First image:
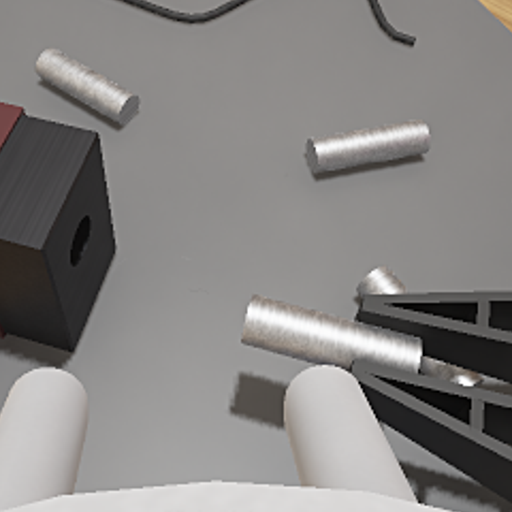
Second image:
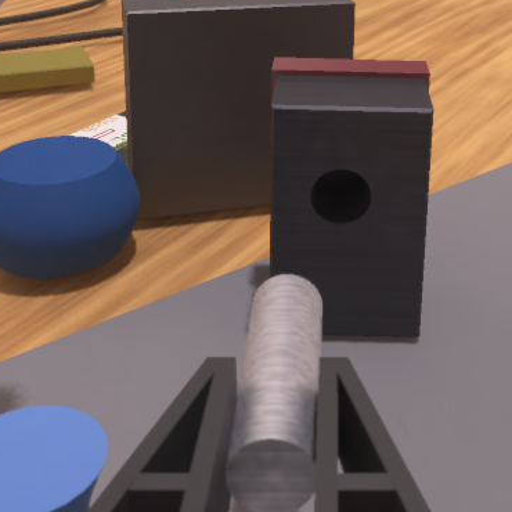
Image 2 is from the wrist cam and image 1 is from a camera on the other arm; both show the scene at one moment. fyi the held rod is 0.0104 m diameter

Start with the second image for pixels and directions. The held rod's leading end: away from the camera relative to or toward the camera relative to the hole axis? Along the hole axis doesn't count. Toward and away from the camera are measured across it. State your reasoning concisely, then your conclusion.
The second image: leading end at [287, 305], hole at [340, 197]
The first image: leading end at [247, 318], hole at [80, 240]
Let g be the gap along the axis, d the offset away from the second image's camera, and s the offset to the right in the second image
s ≈ -8.3 mm
In the second image it looks 15.8 mm out along the axis: 0.44 g + 0.9 d + 0.05 s = 15.8
In the first image it looks 37.5 mm out along the axis: 0.96 g + 0.25 d + 0.13 s = 37.5
Solving: g = 40.7 mm, d = -1.9 mm
Answer: Toward

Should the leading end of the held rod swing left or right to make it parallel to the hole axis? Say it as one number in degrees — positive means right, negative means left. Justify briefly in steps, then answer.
Leading end at [287, 305]
30 mm back along its center line: [274, 449]
If it were straight, that would be at [274, 449]
The difference has a component of 0.0 px right
At about 8.56 px/mm, that's 0.0 / 8.56 = 0.0 mm
Its back end leans asin(0.0 / 30) = 0° that way
Answer: 0
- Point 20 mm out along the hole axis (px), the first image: [165, 263]
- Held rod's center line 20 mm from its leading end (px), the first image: [343, 344]
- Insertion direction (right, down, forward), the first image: [-0.96, -0.22, 0.18]
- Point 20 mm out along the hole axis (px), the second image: [341, 248]
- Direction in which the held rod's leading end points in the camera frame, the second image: [0.00, -0.28, 0.96]
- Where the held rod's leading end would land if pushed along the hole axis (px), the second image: [298, 187]
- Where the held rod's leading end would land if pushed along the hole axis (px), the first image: [65, 268]
